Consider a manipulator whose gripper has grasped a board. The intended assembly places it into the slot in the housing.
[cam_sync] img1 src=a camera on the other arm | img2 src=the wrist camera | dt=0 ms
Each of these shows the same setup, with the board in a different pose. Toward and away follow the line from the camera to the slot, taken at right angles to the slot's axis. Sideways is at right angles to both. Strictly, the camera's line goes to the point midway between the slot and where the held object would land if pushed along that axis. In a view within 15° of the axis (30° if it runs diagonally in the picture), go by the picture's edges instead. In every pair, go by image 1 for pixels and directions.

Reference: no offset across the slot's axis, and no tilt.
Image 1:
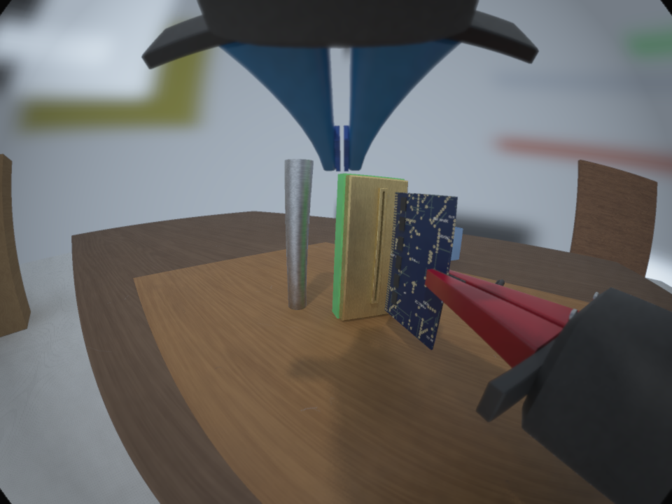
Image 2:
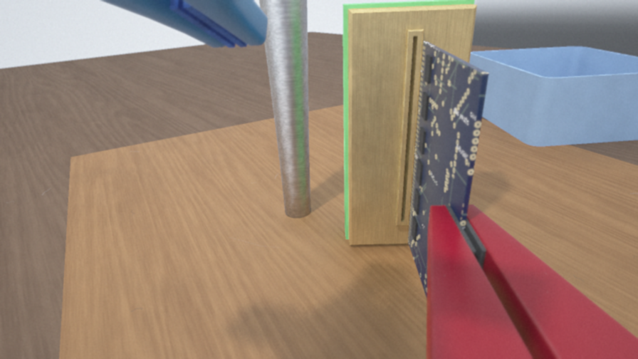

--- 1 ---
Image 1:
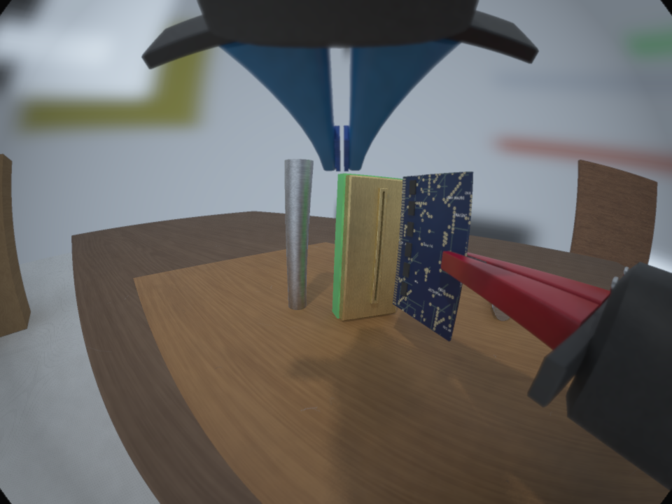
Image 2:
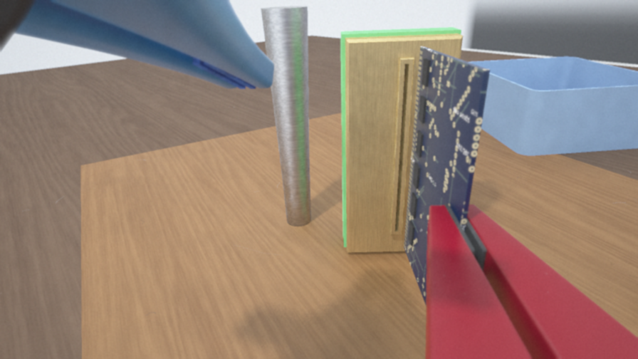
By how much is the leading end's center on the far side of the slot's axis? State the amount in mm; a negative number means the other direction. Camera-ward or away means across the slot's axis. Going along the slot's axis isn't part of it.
-4.6

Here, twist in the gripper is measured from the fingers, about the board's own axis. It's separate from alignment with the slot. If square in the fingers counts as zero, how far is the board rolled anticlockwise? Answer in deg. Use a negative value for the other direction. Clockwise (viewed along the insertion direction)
-1

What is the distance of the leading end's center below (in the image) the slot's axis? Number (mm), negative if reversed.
-10.4

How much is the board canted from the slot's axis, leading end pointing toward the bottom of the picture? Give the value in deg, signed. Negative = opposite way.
3

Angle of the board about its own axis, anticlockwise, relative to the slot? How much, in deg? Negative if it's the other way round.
-1

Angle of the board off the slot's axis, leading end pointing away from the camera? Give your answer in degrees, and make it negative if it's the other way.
-1

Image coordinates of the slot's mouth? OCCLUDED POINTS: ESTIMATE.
(379, 248)

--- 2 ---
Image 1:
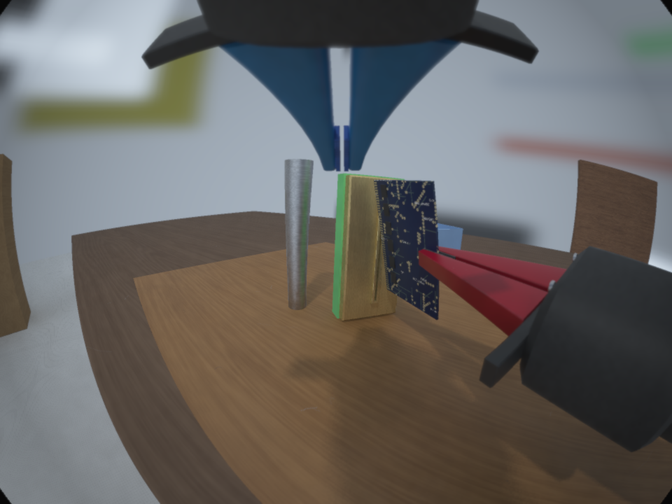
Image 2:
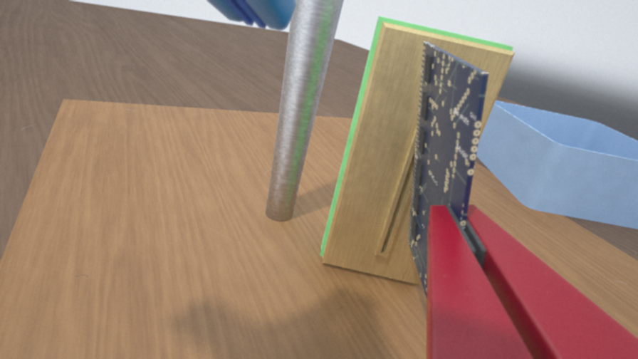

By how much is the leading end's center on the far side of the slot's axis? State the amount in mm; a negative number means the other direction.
-3.8

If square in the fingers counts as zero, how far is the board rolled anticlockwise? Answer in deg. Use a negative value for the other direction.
0

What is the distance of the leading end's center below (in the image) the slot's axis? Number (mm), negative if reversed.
-8.8

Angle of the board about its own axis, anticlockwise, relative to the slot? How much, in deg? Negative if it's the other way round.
14

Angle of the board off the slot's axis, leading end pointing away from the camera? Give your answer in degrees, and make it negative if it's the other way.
-5

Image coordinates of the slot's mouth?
(379, 248)

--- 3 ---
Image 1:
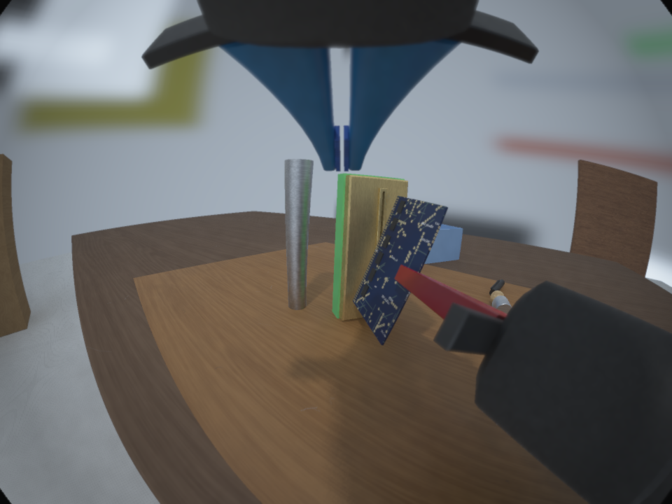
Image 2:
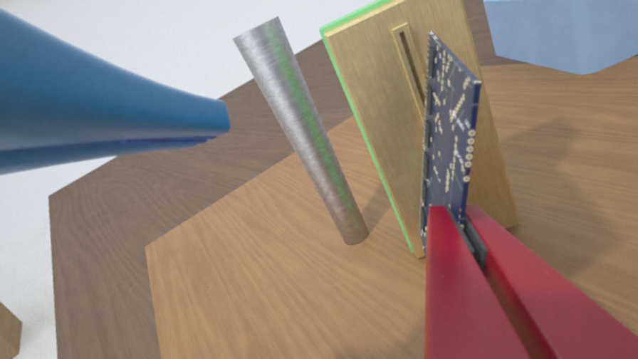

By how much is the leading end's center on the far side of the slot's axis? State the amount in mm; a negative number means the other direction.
-5.5

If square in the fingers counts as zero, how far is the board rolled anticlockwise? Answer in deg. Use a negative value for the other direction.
3

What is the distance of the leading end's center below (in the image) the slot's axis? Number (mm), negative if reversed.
2.5

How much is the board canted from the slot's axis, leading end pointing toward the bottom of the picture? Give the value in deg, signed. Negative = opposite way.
-5

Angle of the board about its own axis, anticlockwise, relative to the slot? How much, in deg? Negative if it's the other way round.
-19

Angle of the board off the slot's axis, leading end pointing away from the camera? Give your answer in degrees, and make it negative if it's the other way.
3

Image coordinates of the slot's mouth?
(379, 248)
